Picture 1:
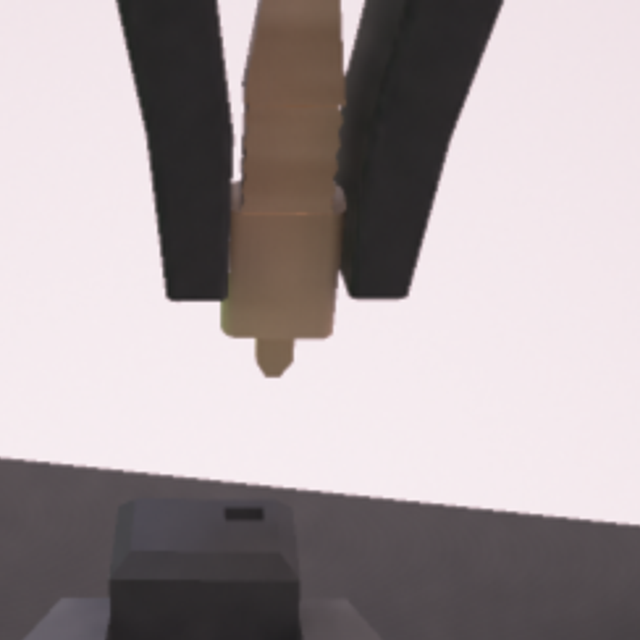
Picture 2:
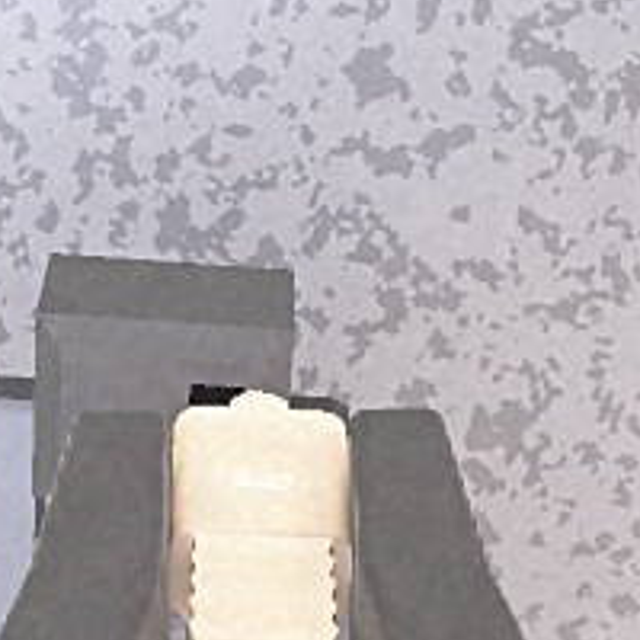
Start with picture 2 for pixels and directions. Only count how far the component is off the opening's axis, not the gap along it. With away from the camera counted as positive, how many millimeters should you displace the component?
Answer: 7 mm
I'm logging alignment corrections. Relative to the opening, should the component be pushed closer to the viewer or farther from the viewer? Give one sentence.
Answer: It should be pushed farther from the viewer.
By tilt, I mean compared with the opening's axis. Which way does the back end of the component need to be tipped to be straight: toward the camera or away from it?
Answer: The back end needs to be tipped toward the camera.
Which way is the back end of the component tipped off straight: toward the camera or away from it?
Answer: The back end is tipped away from the camera.
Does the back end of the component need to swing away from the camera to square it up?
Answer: No
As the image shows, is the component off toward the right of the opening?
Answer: Yes
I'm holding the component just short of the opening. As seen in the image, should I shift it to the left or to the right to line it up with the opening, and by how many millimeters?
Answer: To the left, 3 mm
